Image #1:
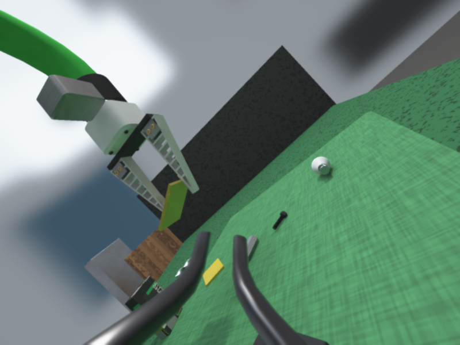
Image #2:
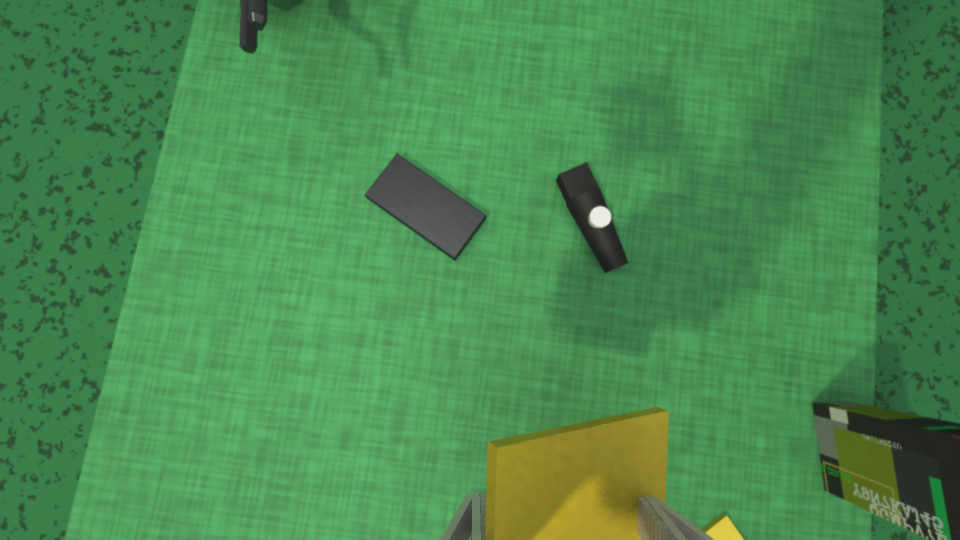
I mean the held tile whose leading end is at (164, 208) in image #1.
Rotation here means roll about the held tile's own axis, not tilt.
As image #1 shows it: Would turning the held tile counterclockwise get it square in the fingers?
No
